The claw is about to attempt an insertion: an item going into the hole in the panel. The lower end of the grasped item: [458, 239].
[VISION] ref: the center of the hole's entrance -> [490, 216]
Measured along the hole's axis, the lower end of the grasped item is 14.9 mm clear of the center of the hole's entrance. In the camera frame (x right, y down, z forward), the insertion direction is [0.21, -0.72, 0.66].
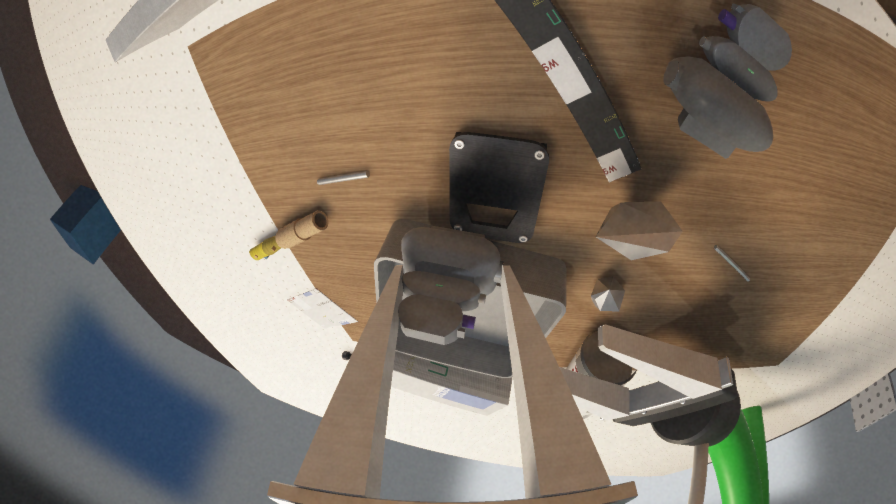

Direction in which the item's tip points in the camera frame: [0.24, -0.69, 0.68]
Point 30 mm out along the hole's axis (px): [482, 254]
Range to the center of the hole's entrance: 20.2 cm
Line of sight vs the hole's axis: 42°
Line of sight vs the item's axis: 45°
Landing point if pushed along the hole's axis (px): [463, 222]
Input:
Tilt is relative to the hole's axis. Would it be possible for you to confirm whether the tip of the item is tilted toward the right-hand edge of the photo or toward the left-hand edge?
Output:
It is tilted toward the right-hand edge.
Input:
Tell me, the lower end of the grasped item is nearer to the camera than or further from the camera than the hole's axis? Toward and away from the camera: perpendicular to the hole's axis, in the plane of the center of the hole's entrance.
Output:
Further
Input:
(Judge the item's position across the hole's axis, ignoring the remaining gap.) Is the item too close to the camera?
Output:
No.
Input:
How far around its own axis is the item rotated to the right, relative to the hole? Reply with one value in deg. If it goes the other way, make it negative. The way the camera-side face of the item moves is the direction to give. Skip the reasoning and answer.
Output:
0
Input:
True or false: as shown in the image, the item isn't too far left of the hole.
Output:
False
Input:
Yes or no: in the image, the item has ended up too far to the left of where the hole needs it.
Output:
Yes
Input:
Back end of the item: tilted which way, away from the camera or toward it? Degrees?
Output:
Toward the camera, 2°
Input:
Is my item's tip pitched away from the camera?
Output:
Yes.
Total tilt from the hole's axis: 3°
